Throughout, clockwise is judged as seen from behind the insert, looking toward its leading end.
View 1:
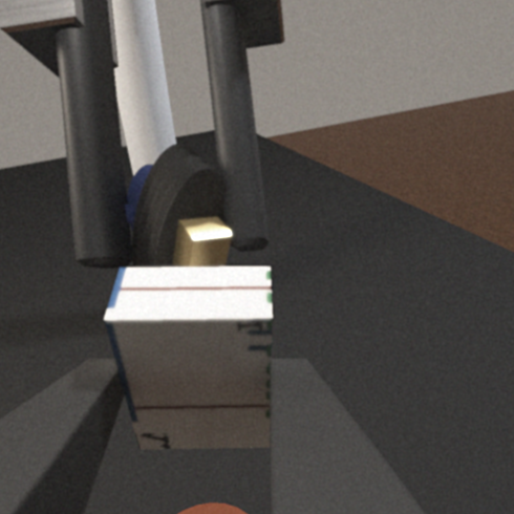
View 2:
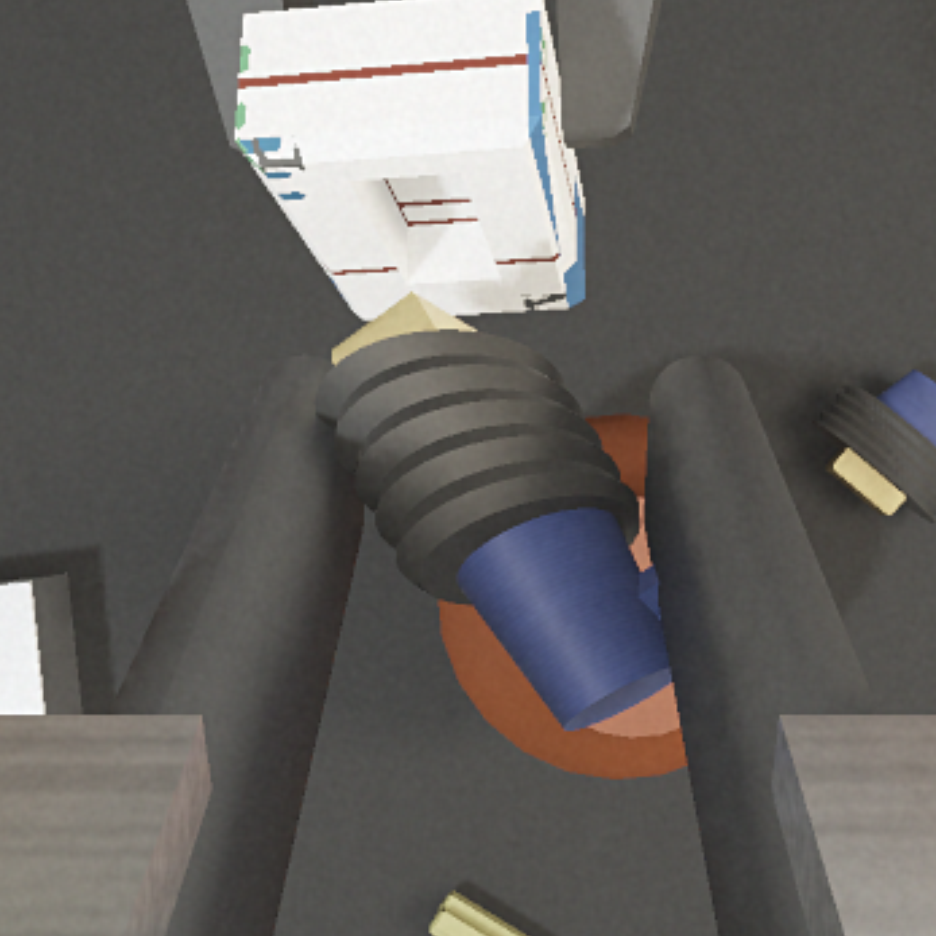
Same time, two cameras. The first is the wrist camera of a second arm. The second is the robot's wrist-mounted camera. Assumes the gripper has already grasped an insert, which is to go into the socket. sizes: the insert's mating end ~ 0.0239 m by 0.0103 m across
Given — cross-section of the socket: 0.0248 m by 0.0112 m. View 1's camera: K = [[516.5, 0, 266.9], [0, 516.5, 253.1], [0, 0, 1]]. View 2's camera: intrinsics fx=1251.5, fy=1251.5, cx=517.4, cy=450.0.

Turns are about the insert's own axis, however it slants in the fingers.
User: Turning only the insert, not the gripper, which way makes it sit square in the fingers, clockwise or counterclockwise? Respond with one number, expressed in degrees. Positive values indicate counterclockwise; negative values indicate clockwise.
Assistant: -23
